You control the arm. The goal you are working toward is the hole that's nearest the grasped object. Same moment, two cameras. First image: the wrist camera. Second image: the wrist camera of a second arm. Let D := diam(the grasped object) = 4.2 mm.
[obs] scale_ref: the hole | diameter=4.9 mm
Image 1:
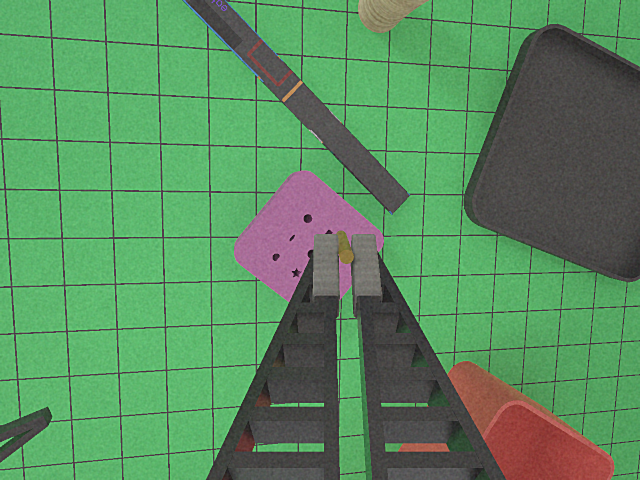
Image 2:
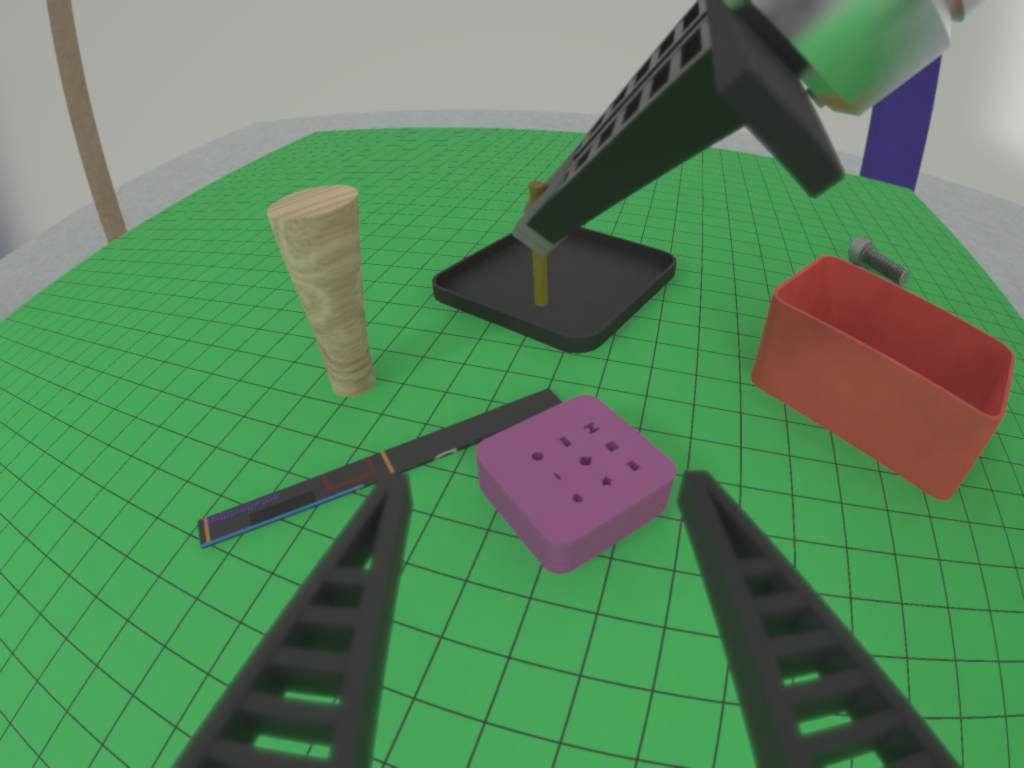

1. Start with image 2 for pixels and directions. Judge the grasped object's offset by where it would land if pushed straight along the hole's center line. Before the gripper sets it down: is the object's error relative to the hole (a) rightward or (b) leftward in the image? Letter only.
a

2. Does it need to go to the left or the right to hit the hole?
left

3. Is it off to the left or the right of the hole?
right

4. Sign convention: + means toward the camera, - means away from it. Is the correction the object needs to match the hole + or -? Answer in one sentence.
The correction is +.

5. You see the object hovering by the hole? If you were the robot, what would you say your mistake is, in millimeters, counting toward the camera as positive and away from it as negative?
-1 mm

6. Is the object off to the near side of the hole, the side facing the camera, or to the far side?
far

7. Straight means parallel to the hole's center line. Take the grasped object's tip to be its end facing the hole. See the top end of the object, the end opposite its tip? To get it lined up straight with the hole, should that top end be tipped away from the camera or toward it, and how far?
Away from the camera, 11 degrees.

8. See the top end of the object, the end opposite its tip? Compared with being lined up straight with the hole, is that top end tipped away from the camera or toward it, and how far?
Toward the camera, 11 degrees.

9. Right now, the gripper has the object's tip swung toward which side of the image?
Right

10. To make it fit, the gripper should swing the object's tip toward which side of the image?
Left
